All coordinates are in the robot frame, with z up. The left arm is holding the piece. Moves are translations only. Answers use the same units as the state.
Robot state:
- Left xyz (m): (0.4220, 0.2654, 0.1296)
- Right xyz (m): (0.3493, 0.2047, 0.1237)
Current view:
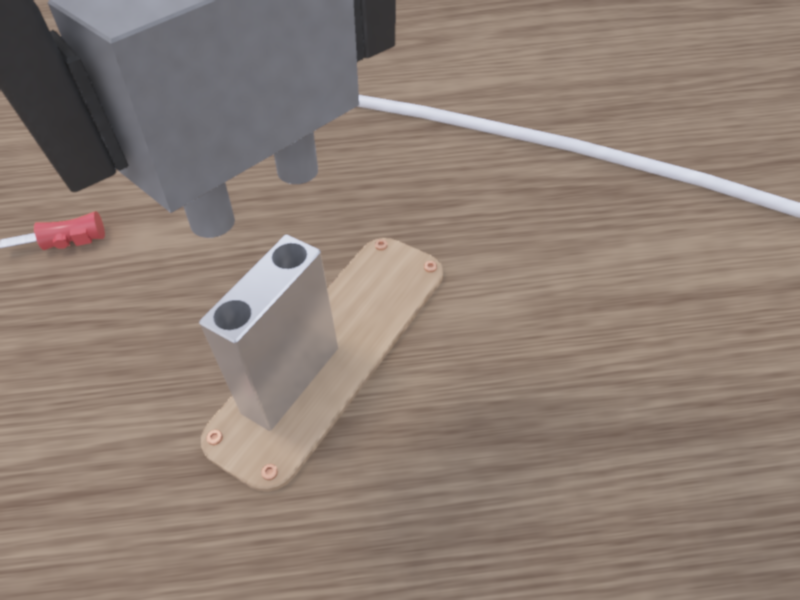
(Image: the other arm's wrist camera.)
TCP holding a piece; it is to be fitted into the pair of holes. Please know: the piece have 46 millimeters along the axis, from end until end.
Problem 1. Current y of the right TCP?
0.2047 m
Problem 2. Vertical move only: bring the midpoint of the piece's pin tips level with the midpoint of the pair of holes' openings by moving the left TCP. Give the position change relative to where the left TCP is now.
(0.0000, 0.0000, -0.0324)
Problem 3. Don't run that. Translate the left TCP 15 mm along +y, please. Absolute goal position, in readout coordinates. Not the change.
(0.4220, 0.2804, 0.1296)
